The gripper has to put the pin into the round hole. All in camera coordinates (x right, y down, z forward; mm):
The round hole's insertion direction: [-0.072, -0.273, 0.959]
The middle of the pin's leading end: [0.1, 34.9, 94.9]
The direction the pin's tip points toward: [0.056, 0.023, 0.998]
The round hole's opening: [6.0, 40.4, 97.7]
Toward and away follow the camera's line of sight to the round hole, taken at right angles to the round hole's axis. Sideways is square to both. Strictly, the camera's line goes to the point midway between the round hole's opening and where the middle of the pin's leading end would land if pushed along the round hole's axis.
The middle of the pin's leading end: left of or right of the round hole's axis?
Left

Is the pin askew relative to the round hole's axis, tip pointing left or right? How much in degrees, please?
Right, 5°

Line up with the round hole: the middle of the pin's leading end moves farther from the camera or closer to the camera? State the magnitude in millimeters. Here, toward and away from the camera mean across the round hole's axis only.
Farther, 6.8 mm

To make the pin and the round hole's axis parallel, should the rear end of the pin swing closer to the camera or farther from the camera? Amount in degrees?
Farther, 18°
